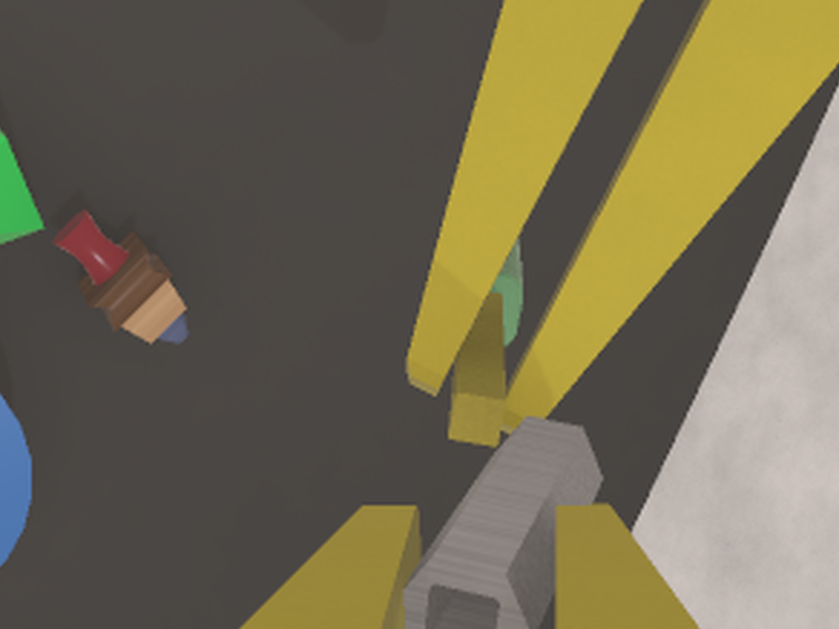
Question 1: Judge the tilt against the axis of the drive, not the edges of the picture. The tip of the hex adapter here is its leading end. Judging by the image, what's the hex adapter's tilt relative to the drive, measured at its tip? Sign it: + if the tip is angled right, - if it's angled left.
14°
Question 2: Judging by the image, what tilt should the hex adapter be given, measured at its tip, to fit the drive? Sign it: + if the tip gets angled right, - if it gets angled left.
-14°
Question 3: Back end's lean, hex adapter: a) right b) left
b
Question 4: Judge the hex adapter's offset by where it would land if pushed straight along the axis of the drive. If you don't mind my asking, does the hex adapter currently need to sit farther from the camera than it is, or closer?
closer
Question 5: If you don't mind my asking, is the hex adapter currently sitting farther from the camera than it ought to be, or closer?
farther
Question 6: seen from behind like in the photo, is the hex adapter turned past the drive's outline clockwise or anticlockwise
anticlockwise
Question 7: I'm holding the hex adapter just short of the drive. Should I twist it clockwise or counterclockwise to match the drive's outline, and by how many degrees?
Clockwise, 3 degrees.
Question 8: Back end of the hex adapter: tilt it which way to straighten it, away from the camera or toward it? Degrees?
Away from the camera, 3°
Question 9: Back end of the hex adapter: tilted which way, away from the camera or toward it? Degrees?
Toward the camera, 3°
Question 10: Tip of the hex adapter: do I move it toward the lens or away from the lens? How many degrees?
Toward the lens, 3°
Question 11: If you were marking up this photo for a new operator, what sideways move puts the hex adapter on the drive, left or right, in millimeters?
Left, 8.6 mm
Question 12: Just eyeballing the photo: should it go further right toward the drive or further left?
It should go further left.
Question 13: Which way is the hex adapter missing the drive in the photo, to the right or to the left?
It's missing it to the right.
